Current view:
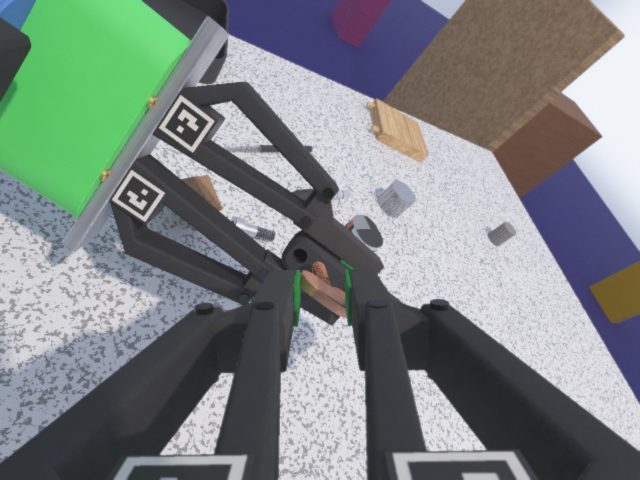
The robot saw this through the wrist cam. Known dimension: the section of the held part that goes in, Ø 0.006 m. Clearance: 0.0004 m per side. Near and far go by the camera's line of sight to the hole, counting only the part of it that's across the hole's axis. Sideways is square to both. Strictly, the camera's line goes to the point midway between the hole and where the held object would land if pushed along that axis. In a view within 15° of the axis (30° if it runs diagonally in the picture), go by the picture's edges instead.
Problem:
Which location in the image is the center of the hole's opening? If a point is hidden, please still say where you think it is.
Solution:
(299, 256)
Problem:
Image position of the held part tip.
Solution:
(318, 268)
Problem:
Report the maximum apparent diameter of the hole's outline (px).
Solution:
16 px
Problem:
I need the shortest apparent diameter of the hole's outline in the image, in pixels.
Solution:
15 px
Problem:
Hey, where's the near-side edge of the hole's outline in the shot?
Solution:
(302, 249)
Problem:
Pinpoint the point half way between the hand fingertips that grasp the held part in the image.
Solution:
(322, 287)
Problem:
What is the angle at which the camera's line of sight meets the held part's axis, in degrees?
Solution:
16.8°
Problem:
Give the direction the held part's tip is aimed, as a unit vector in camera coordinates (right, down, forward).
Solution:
[-0.08, -0.23, 0.97]
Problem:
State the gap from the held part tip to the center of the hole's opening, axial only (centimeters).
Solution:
0.47 cm
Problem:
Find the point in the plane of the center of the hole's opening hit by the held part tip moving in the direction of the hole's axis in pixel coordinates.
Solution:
(318, 265)
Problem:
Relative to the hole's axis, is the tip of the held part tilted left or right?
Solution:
left
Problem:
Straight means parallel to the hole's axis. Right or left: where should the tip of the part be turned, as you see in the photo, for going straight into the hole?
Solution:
right
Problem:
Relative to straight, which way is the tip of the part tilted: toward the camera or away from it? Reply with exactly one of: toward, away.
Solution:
away
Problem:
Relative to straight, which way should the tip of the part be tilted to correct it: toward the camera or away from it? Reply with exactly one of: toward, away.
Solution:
toward
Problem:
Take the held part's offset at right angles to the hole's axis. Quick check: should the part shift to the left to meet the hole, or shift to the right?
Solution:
It should shift to the left.
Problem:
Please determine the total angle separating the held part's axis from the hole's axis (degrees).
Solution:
8.9°
